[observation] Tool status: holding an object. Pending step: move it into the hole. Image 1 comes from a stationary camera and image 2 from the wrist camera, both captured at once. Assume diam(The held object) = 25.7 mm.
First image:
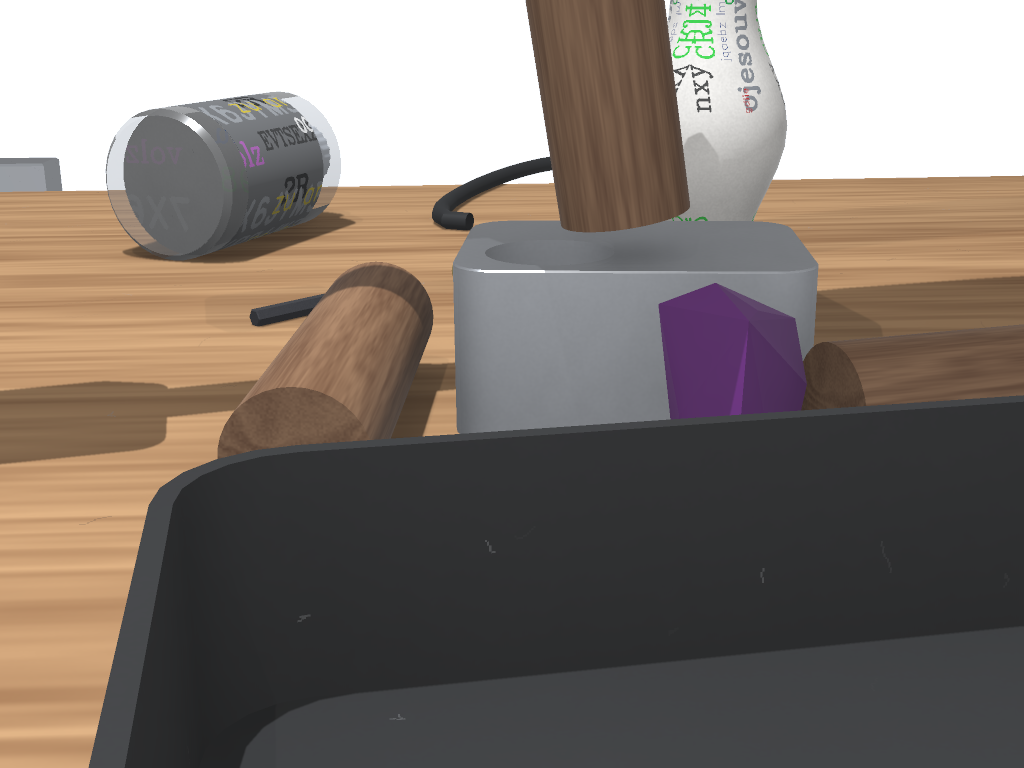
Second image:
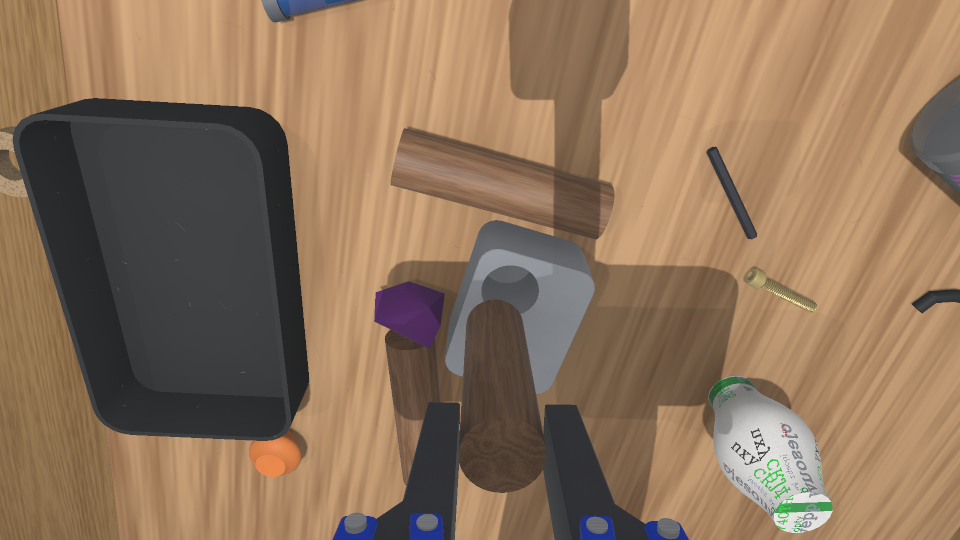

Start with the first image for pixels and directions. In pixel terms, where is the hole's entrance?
[549, 252]

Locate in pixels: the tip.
[625, 214]

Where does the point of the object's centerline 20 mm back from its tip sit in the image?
[610, 113]

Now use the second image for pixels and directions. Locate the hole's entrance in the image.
[510, 291]

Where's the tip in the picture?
[494, 326]

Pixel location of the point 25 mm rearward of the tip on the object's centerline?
[496, 349]

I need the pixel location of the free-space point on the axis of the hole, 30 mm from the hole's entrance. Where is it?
[513, 326]

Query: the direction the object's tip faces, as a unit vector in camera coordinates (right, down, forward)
[0.00, -0.30, 0.96]

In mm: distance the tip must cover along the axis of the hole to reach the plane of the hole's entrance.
8 mm

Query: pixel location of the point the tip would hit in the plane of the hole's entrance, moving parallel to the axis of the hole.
[494, 317]

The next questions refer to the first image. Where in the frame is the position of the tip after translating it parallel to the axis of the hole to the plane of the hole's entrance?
[624, 254]

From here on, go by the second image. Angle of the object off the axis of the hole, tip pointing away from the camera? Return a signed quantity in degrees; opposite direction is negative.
9.1

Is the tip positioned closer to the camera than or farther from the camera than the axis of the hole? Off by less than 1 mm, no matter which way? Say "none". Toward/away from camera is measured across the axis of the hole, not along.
Farther

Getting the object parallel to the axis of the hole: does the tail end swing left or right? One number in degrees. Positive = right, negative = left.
-0.8

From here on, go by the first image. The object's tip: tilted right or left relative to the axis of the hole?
Right

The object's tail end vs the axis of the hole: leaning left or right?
Left
